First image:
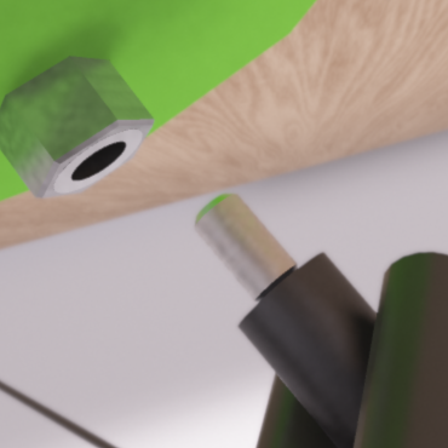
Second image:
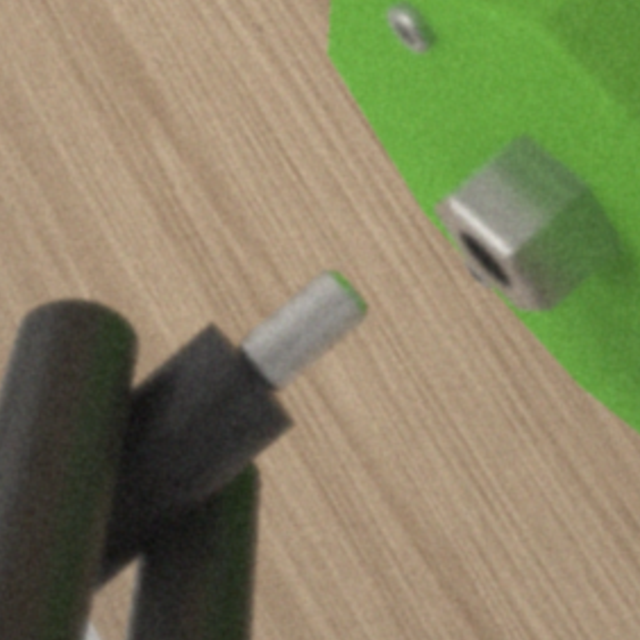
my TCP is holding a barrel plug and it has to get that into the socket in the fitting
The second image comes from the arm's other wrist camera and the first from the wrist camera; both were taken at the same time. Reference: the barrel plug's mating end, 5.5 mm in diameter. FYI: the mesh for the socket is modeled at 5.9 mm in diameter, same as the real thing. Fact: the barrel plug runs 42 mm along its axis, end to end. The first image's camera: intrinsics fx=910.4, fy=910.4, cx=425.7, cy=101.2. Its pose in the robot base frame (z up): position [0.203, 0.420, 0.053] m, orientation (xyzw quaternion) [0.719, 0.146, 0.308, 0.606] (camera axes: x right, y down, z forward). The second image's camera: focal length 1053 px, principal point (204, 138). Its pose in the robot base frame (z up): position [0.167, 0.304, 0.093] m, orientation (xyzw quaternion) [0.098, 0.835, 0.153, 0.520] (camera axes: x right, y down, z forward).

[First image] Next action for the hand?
Swing the barrel plug's tail end 3° left, pivoting on its tip. Shift the barrel plug 6 mm left and 5 mm to the near side. Then push it straight in.

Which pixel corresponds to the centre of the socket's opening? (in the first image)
(98, 160)

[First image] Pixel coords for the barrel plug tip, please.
(211, 205)

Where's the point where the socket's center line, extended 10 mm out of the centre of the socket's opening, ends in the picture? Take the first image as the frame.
(160, 243)

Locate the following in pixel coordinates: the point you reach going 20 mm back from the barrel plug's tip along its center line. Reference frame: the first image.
(341, 359)

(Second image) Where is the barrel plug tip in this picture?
(352, 288)

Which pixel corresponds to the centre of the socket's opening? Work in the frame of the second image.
(485, 258)

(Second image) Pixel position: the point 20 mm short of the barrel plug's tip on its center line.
(170, 442)

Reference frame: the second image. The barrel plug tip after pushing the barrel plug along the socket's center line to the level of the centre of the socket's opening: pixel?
(432, 221)

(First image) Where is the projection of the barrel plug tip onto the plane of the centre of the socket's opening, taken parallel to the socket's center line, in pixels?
(159, 137)
